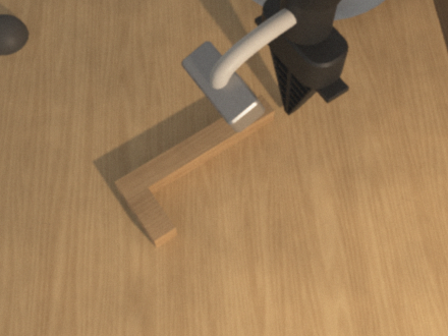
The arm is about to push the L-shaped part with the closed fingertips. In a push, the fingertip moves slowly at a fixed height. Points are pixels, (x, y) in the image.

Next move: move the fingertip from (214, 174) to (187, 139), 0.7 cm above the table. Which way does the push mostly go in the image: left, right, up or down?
up

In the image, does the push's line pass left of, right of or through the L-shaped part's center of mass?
Right of it

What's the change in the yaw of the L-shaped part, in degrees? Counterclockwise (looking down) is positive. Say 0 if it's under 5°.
20
